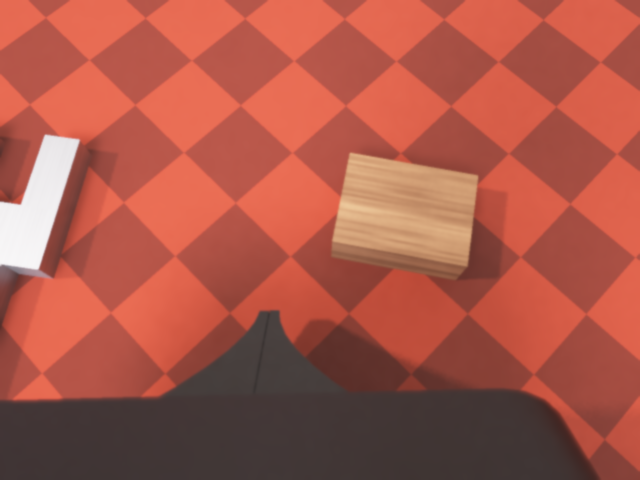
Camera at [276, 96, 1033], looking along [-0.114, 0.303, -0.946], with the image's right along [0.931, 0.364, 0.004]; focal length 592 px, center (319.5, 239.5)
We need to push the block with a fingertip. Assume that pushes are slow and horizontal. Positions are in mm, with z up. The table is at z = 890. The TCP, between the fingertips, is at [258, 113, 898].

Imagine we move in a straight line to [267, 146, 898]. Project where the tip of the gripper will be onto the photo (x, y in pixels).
[358, 222]

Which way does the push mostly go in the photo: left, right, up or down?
up

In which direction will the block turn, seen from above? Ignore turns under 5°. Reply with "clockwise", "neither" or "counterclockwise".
clockwise

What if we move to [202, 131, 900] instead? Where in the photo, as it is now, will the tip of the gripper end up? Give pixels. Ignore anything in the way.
[87, 183]
